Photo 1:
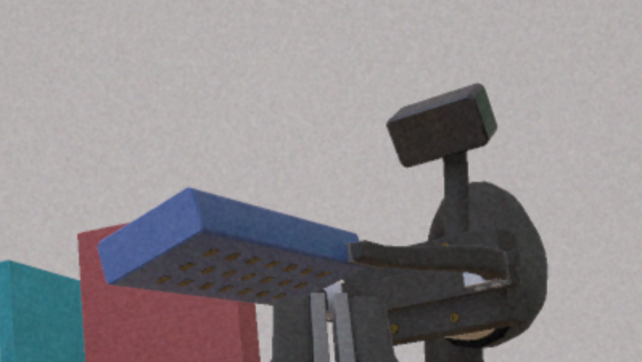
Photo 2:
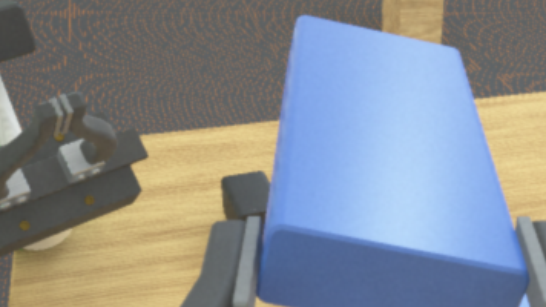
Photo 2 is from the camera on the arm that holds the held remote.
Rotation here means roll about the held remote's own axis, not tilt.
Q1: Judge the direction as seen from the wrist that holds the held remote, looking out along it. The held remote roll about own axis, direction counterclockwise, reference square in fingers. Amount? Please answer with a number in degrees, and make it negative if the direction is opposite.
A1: -13
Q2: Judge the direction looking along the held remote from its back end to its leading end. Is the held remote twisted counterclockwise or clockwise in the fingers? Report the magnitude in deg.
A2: clockwise, 13 degrees
